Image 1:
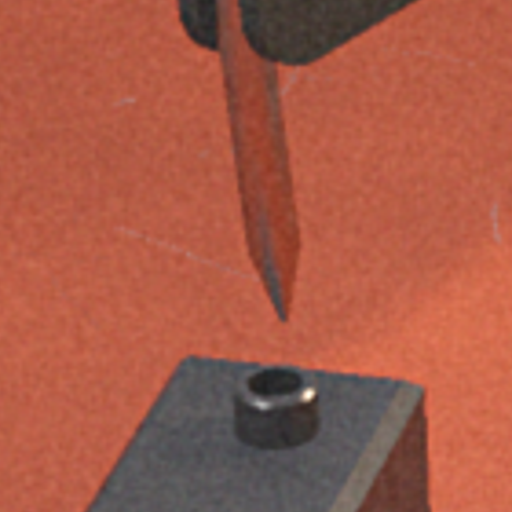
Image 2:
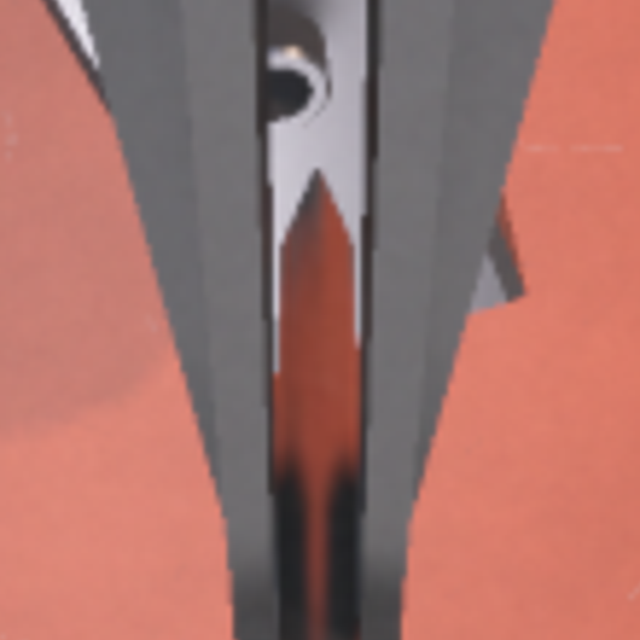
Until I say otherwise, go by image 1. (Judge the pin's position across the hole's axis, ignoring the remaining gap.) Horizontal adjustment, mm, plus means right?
-1.3 mm
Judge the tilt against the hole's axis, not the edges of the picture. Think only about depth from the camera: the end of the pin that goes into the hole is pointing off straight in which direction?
Toward the camera
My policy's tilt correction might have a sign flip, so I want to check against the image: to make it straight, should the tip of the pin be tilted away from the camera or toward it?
The tip should be tilted away from the camera.
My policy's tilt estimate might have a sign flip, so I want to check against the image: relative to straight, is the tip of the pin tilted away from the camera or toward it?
The tip is tilted toward the camera.
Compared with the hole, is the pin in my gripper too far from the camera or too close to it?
It's too close to the camera.
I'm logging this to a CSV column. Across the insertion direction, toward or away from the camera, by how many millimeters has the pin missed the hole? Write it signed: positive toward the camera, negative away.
2.3
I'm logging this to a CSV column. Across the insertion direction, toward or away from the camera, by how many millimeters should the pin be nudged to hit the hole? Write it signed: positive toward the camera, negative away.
-2.3
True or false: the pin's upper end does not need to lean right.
false
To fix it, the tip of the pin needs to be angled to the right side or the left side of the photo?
It needs to be angled to the left side.
